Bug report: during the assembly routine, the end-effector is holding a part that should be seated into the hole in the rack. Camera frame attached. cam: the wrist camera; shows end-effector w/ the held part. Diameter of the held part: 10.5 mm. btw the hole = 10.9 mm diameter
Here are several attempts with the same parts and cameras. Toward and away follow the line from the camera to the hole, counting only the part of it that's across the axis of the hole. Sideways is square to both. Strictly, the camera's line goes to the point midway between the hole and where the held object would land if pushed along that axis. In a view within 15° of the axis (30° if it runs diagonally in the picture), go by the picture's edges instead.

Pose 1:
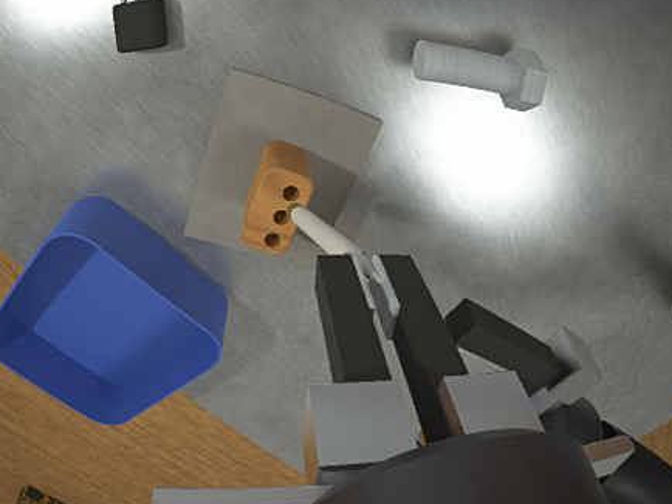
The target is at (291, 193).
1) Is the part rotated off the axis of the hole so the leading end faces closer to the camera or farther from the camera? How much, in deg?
farther, 14°

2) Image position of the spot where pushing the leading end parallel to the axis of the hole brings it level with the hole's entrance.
(293, 201)

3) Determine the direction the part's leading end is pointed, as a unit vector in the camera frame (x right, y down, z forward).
[-0.23, -0.43, 0.87]

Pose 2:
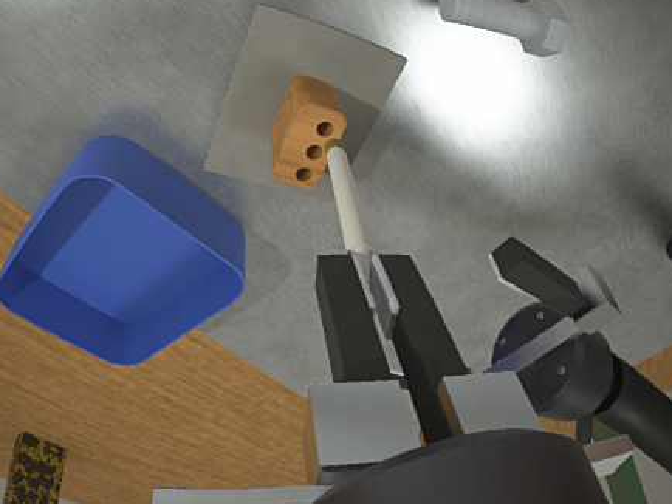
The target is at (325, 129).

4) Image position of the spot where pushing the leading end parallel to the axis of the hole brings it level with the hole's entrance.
(326, 123)

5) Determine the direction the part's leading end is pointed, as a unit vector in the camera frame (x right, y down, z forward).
[-0.01, -0.77, 0.64]

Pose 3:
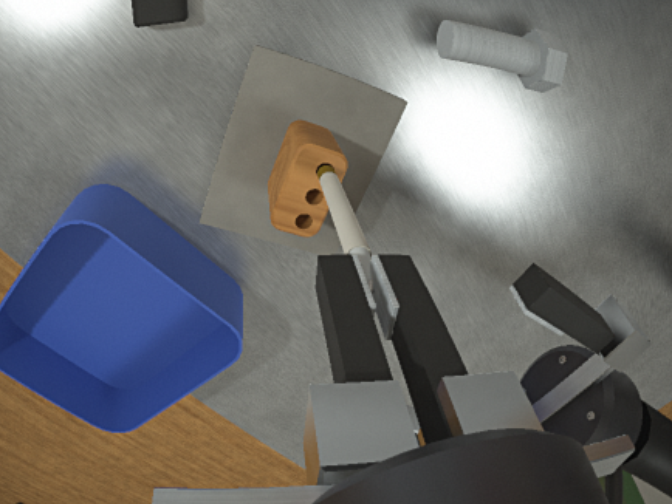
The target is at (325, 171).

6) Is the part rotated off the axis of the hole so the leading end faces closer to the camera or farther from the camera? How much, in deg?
0°

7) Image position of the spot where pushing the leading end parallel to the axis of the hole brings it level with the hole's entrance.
(325, 171)

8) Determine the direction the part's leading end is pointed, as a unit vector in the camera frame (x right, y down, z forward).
[-0.04, -0.64, 0.77]

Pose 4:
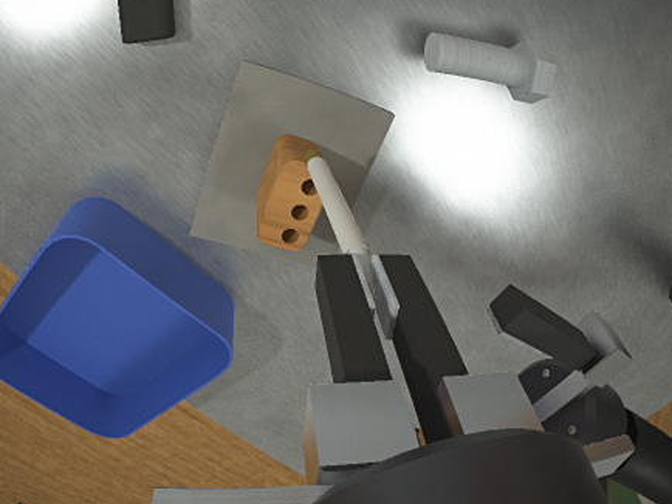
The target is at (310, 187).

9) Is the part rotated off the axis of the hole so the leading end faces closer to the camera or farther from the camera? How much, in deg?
closer, 8°

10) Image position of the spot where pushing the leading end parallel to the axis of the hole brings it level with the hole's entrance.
(311, 154)

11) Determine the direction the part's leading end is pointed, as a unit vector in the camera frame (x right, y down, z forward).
[-0.13, -0.72, 0.68]

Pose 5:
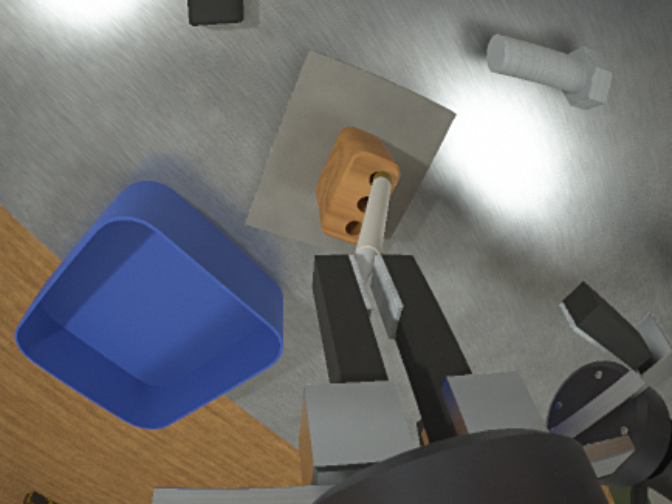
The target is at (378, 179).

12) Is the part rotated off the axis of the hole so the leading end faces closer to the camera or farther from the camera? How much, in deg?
farther, 8°

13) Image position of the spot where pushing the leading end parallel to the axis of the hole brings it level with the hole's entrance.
(381, 176)

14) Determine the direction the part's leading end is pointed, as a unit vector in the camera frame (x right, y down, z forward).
[0.28, -0.61, 0.74]

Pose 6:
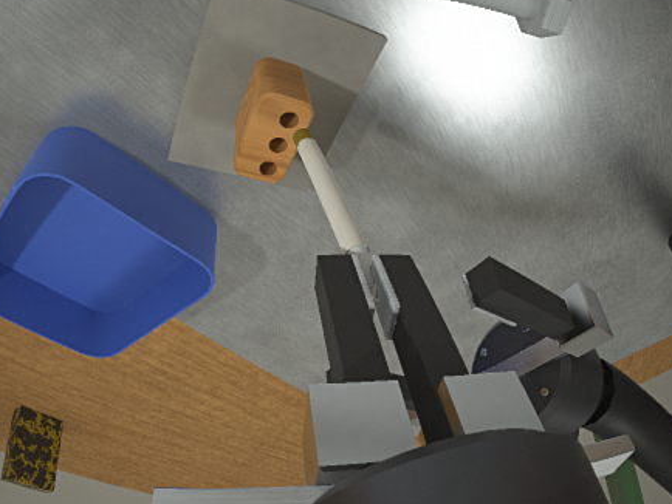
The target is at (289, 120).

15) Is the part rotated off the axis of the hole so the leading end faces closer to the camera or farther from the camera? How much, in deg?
closer, 2°

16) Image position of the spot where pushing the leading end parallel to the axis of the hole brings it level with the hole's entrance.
(300, 126)

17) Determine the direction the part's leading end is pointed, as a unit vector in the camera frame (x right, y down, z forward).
[-0.20, -0.80, 0.56]

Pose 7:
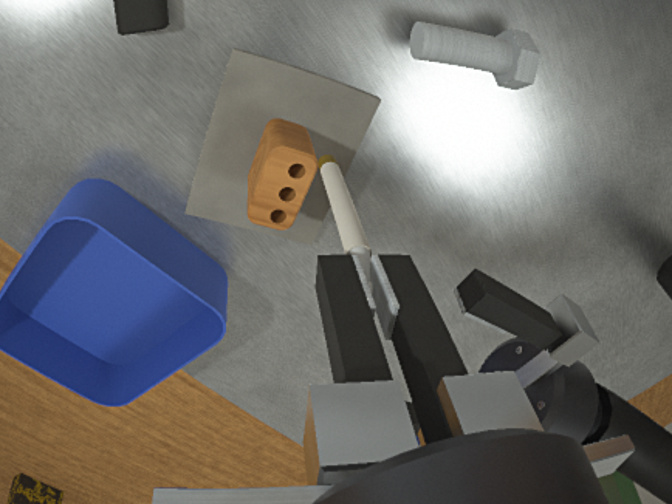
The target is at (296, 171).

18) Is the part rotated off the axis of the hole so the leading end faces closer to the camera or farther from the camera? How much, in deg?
0°

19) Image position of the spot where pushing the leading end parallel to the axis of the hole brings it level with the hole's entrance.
(321, 147)

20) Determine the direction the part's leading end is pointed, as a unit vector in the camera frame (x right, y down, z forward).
[-0.04, -0.70, 0.72]

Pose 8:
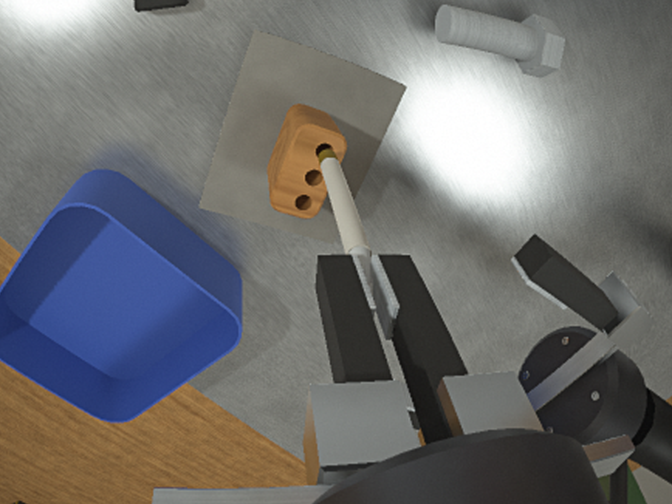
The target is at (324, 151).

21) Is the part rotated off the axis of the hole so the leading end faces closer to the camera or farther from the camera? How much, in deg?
closer, 6°

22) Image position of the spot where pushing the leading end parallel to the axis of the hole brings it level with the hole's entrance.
(324, 151)

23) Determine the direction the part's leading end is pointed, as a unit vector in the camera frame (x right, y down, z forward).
[-0.05, -0.72, 0.69]
